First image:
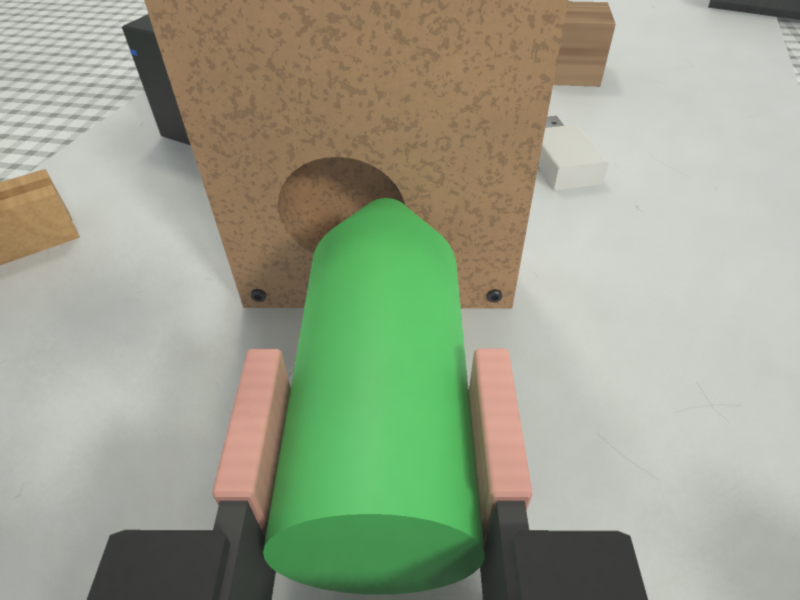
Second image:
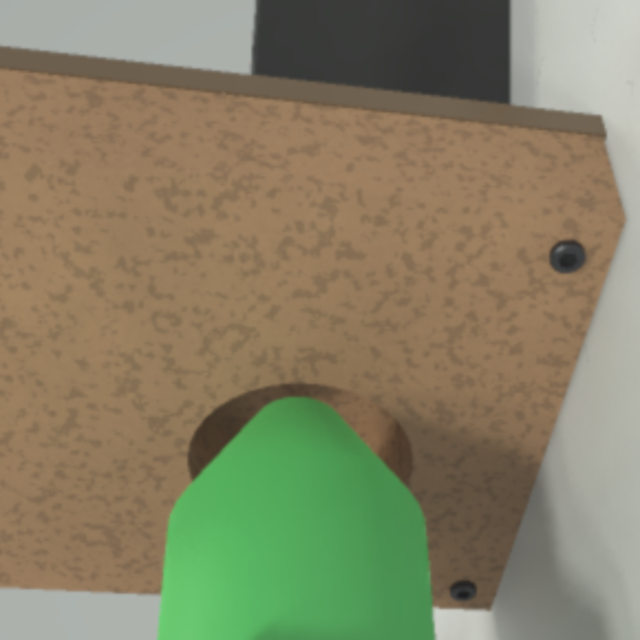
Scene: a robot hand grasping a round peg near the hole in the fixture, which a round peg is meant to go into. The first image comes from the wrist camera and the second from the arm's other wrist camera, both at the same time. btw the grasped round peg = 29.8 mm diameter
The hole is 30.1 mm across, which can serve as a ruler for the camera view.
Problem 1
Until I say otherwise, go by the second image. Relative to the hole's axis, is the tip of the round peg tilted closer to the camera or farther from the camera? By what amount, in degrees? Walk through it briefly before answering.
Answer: If it were straight, the round peg would be seen about 46° from end-on
It's seen about 45° from end-on
Its rear end leans 46 - 45 = 1° closer to the camera, so its tip points farther from the camera
So: Farther, 1°
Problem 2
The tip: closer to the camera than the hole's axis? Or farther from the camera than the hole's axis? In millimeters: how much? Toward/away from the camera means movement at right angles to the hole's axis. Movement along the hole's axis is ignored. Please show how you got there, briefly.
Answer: The second image: tip at (298, 429), hole at (301, 464)
The first image: tip at (386, 218), hole at (342, 213)
Let g be the gap along the axis, d the offset away from the second image's camera, and s the offset to the right in the second image
s ≈ -0.4 mm
In the second image it looks -4.4 mm out along the axis: 0.73 g + 0.68 d = -4.4
In the first image it looks 10.0 mm across the axis (right is positive): -0.95 d + 0.3 s = 10.0
Solving: g = 3.9 mm, d = -10.7 mm
So: Closer, 10.7 mm
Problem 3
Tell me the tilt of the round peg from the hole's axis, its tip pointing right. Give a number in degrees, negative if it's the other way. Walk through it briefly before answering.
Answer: Tip at (298, 429)
30 mm back along its center line: (297, 623)
If it were straight, that would be at (297, 625)
The difference has a component of 1.0 px right
At about 9.16 px/mm, that's 1.0 / 9.16 = 0.1 mm
Its rear end leans asin(0.1 / 30) = 0° that way
So: 0
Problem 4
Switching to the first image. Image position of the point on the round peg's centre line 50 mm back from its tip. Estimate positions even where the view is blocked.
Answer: (379, 402)
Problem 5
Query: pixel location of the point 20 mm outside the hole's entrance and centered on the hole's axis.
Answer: (333, 270)
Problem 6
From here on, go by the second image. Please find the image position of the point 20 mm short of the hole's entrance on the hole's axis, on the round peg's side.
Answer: (300, 583)
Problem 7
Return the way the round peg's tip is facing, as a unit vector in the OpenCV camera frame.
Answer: [-0.07, -0.74, 0.67]
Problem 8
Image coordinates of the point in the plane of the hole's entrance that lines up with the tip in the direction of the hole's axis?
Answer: (298, 408)
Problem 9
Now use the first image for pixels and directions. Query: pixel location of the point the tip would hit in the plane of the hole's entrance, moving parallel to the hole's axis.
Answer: (386, 208)
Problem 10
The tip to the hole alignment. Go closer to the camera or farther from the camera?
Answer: Farther
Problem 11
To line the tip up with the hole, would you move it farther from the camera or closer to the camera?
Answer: Farther
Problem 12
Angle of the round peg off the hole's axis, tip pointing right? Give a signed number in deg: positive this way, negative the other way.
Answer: -1
